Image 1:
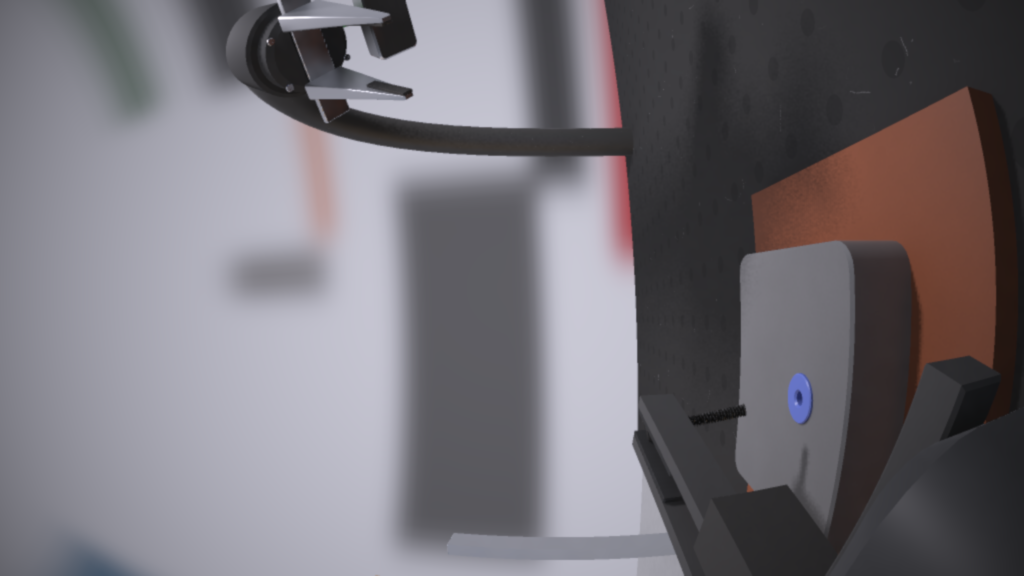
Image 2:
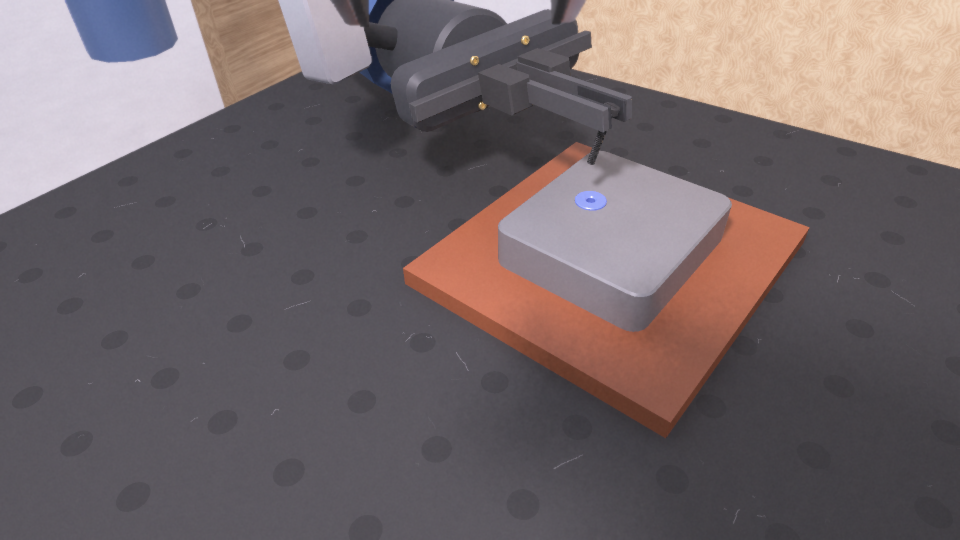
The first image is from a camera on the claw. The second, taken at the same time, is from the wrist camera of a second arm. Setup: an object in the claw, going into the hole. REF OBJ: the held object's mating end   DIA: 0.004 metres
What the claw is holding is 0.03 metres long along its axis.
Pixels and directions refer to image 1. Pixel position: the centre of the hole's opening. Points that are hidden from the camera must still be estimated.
(798,398)
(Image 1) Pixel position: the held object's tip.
(745,409)
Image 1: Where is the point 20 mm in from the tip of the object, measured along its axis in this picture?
(680,423)
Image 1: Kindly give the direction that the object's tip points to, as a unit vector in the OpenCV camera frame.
[0.93, -0.21, -0.29]
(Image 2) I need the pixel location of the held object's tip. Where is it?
(590,162)
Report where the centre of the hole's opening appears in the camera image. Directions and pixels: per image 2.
(590,199)
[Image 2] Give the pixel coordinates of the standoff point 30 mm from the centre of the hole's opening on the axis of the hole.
(596,146)
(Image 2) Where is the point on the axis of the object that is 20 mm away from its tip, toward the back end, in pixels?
(604,126)
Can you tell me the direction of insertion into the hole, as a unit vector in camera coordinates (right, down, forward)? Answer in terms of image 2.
[0.02, 0.75, 0.66]
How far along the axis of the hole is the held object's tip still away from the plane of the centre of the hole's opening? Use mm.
20 mm
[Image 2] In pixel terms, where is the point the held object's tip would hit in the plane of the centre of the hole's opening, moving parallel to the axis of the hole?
(586,196)
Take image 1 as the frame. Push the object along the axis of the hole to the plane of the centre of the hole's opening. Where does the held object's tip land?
(802,403)
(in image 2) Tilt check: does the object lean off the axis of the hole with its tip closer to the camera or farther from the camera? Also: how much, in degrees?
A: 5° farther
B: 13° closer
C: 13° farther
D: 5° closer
D
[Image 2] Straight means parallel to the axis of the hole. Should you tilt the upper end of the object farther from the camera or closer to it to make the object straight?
closer
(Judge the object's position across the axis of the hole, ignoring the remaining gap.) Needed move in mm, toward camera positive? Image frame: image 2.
2 mm
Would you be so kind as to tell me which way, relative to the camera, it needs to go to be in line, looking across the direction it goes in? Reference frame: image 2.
Toward the camera
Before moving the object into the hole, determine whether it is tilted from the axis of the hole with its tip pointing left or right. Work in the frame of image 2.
left
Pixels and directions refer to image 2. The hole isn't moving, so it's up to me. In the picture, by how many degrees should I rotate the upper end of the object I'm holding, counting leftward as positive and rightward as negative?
13°
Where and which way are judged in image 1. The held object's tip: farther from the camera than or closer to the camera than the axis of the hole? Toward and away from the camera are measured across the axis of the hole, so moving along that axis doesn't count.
closer
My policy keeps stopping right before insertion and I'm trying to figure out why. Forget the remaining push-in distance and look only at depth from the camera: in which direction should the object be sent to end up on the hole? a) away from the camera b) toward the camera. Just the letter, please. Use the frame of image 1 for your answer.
a
